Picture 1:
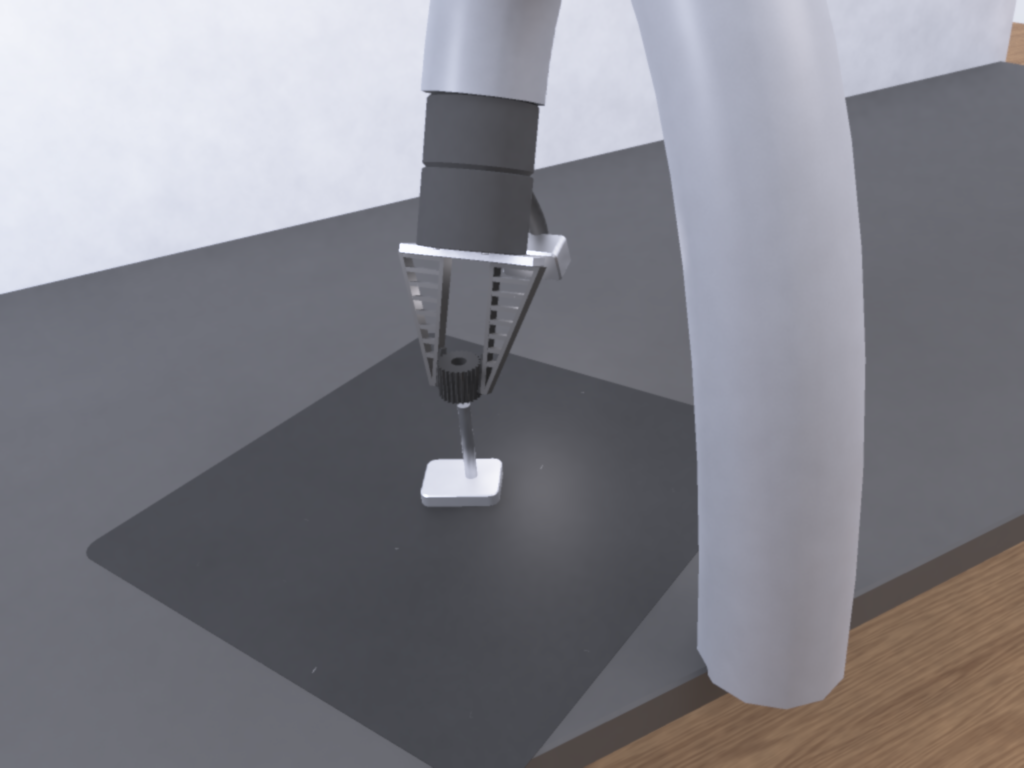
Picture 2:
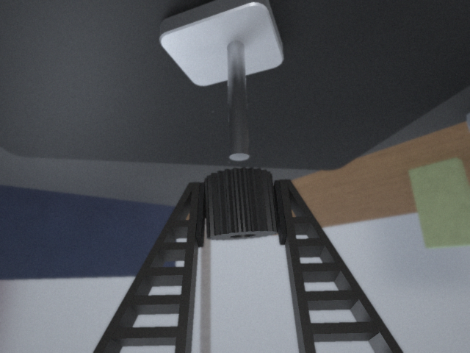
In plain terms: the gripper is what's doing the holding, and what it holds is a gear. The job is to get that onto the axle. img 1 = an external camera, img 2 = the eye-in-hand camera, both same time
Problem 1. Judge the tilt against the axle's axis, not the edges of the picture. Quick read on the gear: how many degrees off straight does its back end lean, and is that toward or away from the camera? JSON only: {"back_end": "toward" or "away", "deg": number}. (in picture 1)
{"back_end": "toward", "deg": 2.2}

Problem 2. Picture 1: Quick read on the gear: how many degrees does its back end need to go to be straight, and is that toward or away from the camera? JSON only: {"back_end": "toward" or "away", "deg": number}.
{"back_end": "away", "deg": 2.2}

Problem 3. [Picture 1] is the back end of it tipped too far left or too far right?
right

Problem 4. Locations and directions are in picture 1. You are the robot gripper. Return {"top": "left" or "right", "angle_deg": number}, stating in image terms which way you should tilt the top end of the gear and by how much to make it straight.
{"top": "left", "angle_deg": 2.1}

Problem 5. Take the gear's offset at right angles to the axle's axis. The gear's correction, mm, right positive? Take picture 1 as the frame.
1 mm

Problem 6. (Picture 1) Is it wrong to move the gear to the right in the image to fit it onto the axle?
No

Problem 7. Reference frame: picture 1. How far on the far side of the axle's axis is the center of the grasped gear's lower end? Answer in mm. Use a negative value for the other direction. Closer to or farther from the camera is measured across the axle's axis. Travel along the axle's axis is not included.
0
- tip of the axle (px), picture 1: (463, 404)
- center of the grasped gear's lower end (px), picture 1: (460, 392)
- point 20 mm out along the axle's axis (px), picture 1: (460, 378)
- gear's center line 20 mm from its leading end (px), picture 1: (459, 366)
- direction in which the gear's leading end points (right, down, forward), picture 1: [0.03, 0.85, 0.53]
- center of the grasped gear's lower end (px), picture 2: (238, 178)
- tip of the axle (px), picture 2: (239, 157)
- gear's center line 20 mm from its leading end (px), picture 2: (242, 226)
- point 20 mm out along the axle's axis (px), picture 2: (240, 202)
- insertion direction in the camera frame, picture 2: [-0.03, -0.95, 0.31]
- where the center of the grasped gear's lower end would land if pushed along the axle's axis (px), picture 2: (237, 157)
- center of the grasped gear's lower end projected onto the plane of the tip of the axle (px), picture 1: (462, 404)
